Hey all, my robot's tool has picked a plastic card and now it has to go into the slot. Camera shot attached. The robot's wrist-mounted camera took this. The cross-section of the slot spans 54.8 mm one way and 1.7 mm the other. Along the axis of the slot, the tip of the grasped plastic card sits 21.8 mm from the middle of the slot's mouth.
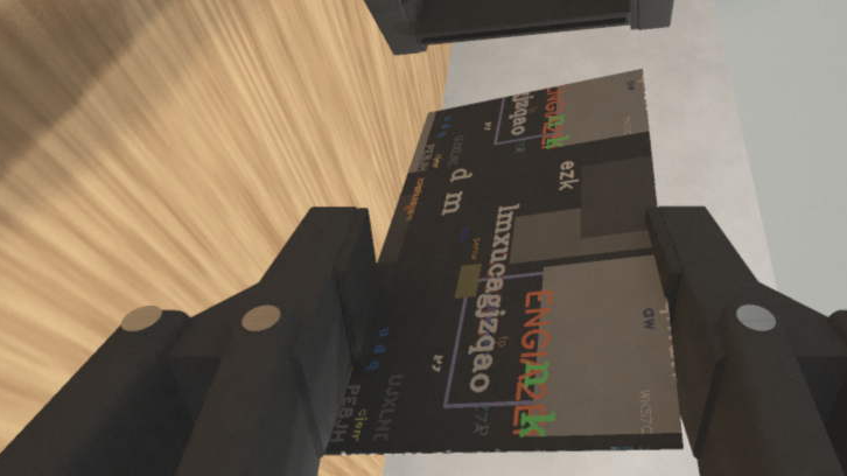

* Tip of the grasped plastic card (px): x=529, y=92
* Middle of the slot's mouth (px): x=519, y=30
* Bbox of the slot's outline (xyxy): [421, 17, 623, 43]
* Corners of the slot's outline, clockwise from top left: x=421, y=38, x=623, y=17, x=623, y=22, x=423, y=43
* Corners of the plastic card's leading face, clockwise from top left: x=433, y=111, x=636, y=69, x=637, y=72, x=434, y=113
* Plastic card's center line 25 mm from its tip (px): x=520, y=160
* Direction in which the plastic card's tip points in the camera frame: [0.12, -0.68, 0.72]
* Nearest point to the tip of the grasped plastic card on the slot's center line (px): x=513, y=88
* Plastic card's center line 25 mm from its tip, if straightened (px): x=523, y=174
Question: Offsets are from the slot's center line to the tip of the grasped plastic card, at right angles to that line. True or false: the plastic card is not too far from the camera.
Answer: False
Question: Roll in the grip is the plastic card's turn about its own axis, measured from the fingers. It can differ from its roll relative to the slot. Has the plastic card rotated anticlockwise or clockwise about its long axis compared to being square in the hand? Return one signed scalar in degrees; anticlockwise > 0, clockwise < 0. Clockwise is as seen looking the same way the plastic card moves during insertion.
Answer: 17.7
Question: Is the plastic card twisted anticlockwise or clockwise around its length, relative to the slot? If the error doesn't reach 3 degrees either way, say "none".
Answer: Anticlockwise
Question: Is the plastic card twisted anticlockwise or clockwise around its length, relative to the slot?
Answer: Anticlockwise
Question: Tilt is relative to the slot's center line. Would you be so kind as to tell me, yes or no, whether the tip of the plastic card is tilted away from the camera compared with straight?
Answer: Yes
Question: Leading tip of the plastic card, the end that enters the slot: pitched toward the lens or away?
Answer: Away
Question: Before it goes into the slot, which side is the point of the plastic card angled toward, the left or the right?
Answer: It's angled toward the right.
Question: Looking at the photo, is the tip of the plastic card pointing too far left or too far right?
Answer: It's pointing too far right.
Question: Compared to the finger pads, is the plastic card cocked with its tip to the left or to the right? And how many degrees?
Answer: 6.3 degrees right
